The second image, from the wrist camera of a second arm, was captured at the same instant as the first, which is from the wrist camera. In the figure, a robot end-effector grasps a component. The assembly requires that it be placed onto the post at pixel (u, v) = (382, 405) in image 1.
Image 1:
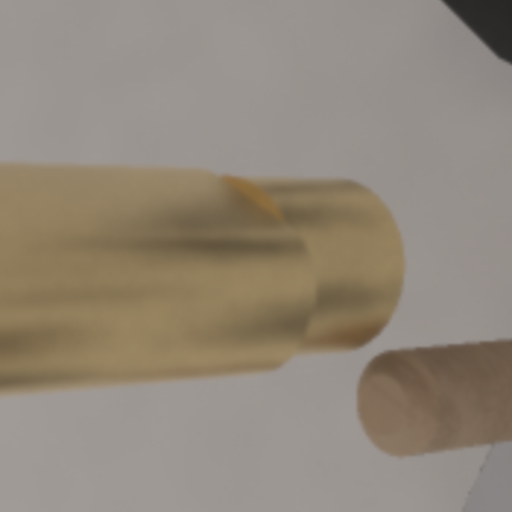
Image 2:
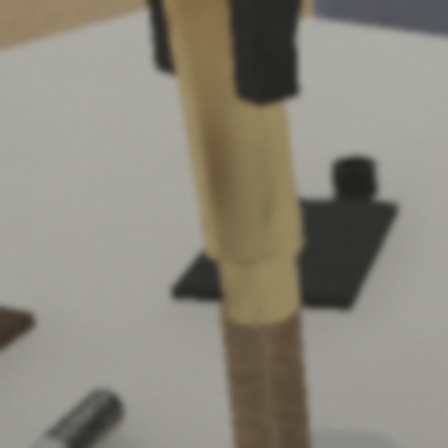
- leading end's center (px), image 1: (336, 266)
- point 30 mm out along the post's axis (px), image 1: (118, 437)
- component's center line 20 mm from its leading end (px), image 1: (172, 270)
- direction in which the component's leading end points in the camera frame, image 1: [0.77, -0.06, 0.64]
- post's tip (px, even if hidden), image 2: (239, 296)
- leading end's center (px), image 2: (263, 307)
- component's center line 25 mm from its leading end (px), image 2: (247, 196)
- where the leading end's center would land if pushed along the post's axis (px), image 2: (264, 318)
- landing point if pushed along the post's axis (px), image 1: (356, 265)

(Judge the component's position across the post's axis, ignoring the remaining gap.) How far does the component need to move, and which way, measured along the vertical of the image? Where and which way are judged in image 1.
12.3 mm toward the bottom

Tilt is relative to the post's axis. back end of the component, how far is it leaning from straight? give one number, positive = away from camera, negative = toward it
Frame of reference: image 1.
-3°

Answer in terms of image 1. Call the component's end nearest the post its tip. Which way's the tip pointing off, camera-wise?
Away from the camera.

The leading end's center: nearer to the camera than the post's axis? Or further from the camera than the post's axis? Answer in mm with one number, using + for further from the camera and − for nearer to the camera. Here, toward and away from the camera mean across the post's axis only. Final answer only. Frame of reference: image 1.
1.6

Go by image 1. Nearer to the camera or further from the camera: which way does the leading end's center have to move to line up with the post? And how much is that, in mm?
1.6 mm nearer
